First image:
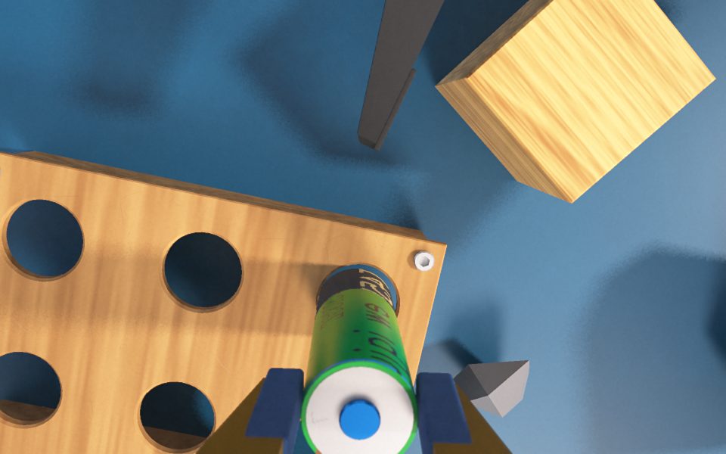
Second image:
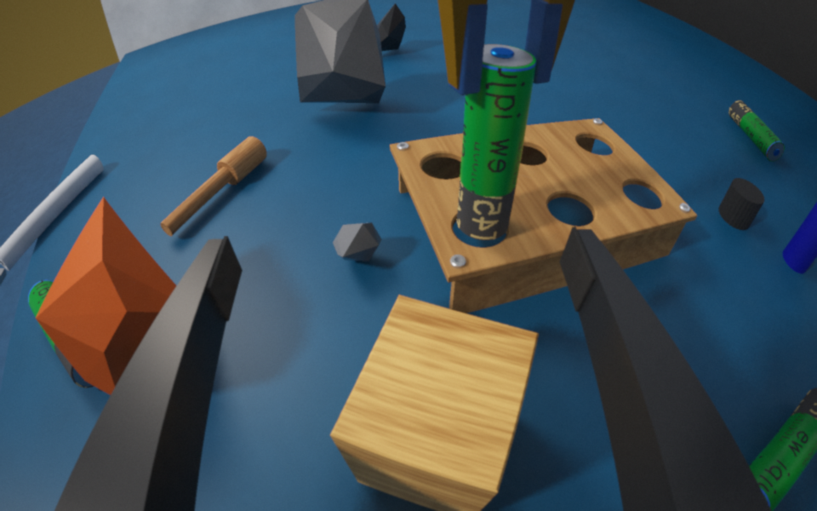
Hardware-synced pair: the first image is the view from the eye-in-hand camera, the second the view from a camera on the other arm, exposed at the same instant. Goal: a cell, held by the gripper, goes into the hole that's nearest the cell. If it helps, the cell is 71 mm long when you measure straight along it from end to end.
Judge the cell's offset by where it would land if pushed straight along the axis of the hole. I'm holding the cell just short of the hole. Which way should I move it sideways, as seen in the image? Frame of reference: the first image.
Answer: Right.

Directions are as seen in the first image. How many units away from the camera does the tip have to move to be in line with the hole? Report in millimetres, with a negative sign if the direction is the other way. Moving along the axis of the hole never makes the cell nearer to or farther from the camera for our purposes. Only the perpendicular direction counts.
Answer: 0.2

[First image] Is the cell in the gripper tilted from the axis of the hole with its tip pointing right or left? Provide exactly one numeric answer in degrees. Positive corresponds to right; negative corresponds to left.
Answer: 0
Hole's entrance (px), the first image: [357, 303]
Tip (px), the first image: [354, 304]
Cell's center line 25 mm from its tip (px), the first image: [356, 334]
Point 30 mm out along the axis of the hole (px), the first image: [360, 338]
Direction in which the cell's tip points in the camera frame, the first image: [-0.01, -0.17, 0.99]
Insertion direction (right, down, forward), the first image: [-0.01, -0.17, 0.99]
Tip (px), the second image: [482, 222]
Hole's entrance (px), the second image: [480, 226]
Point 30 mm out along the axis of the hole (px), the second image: [487, 165]
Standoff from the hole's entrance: 2.1 mm
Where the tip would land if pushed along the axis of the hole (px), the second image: [482, 225]
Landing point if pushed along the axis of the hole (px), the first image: [354, 302]
